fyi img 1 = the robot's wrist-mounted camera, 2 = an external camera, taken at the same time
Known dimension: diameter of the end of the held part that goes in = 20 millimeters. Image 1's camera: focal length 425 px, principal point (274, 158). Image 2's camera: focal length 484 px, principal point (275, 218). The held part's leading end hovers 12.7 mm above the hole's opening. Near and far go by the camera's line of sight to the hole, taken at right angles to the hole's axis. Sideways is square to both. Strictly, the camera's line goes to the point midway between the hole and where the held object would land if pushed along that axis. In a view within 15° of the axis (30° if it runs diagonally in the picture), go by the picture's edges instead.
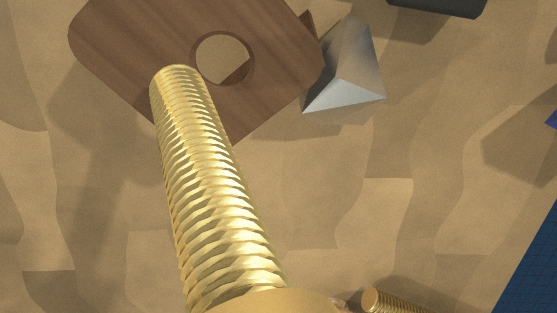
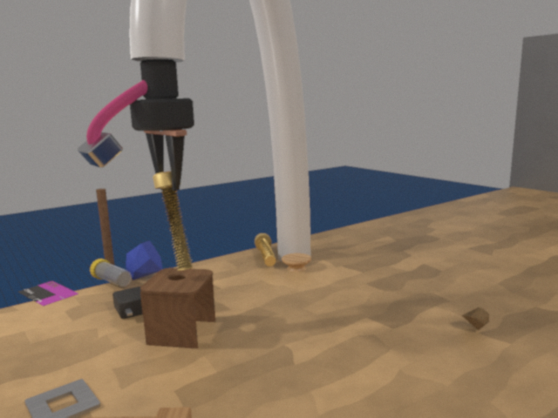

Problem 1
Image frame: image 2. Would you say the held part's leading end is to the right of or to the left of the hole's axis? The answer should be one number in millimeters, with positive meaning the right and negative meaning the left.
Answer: 10.5
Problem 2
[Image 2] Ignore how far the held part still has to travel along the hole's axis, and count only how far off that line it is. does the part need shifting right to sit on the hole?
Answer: no
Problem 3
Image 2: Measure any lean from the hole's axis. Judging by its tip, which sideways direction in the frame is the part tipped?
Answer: Right
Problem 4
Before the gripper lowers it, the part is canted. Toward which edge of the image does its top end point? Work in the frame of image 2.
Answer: Left
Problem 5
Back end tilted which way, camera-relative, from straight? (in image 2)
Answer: Away from the camera.
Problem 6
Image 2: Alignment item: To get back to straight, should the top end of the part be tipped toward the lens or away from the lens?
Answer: The top end should be tipped 15° toward the lens.
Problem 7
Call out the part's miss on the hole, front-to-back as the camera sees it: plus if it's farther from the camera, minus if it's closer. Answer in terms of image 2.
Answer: -11.4 mm
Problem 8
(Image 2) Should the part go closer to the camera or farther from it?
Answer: Farther
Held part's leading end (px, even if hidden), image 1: (177, 89)
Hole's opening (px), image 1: (222, 63)
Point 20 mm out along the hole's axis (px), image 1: (216, 86)
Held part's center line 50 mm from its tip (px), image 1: (201, 170)
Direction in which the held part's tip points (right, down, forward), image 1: [-0.30, -0.55, 0.78]
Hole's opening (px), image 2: (177, 276)
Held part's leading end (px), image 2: (185, 269)
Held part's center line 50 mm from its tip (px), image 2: (177, 228)
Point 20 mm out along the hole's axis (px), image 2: (176, 261)
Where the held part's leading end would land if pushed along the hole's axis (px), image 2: (186, 279)
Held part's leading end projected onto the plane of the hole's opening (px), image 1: (183, 74)
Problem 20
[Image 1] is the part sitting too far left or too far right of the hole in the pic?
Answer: too far left
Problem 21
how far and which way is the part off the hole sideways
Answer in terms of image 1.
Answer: 12.3 mm left
